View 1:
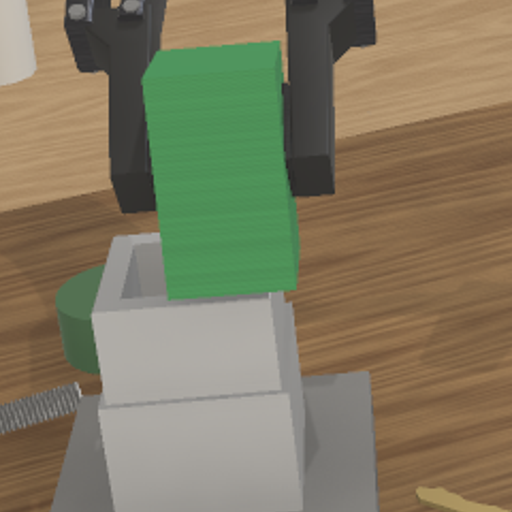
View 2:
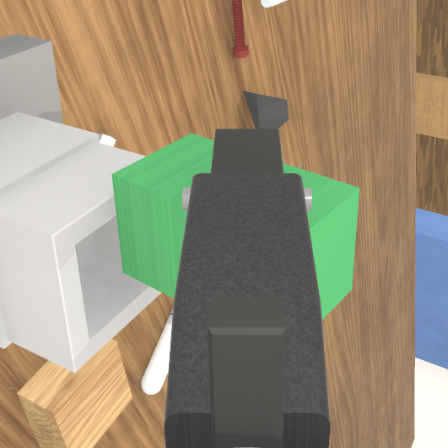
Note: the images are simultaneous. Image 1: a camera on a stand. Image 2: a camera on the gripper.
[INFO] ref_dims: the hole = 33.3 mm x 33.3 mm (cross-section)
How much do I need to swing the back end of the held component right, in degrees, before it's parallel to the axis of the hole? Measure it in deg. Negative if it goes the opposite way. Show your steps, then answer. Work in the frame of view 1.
Tip at [236, 272]
50 mm back along its center line: [216, 90]
If it were straight, that would be at [213, 97]
The difference has a component of 4.4 px right
At about 3.91 px/mm, that's 4.4 / 3.91 = 1.1 mm
Its back end leans asin(1.1 / 50) = 1° that way, so its tip points left
So: -1

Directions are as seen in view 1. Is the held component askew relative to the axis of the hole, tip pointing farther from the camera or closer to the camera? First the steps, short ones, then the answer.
If it were straight, the held component would be seen about 64° from end-on
It's seen about 70° from end-on
Its back end leans 70 - 64 = 6° farther from the camera, so its tip points closer to the camera
So: Closer

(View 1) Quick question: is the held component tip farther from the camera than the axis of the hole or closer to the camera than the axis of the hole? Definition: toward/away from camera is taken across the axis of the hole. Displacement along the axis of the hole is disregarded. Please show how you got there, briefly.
View 1: tip at [236, 272], hole at [187, 265]
View 2: tip at [157, 201], hole at [120, 263]
Let g be the gap along the axis, d the offset away from view 1's camera, and s the offset to the right in view 1
s ≈ 12.8 mm
In view 1 it looks -3.9 mm out along the axis: 0.9 g + 0.44 d - 0.01 s = -3.9
In view 2 it looks -21.0 mm across the axis (down is positive): 0.78 d - 0.62 s = -21.0
Solving: g = 4.0 mm, d = -16.7 mm
So: Closer

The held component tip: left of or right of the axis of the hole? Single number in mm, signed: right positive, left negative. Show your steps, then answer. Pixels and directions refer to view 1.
Tip at [236, 272], hole at [187, 265]
Gap along the axis ≈ 3.8 mm
Pushed straight in, it lands at [238, 285]
Its miss has a component of 47.6 px right
Scale that way ≈ 3.71 px/mm
Offset = 47.6 / 3.71 = 12.8 mm
So: 12.8

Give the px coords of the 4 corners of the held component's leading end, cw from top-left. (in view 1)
[181, 257], [300, 247], [296, 290], [168, 300]

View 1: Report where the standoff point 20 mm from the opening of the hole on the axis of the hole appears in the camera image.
[178, 199]

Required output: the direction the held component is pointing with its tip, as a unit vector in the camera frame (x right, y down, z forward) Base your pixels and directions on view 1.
[0.09, 0.97, 0.23]

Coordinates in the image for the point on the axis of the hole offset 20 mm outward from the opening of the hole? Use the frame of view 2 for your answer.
[175, 284]

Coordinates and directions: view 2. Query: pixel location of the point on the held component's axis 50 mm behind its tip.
[296, 258]

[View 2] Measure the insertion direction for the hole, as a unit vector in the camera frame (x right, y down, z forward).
[-0.86, -0.22, 0.45]

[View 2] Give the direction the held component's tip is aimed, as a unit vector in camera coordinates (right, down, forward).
[-0.80, -0.26, 0.54]

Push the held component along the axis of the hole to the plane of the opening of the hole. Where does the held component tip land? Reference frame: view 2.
[147, 198]

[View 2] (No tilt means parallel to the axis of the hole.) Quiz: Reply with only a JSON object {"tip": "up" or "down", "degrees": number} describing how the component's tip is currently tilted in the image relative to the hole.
{"tip": "up", "degrees": 4}

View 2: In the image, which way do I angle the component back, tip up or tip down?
Tip down
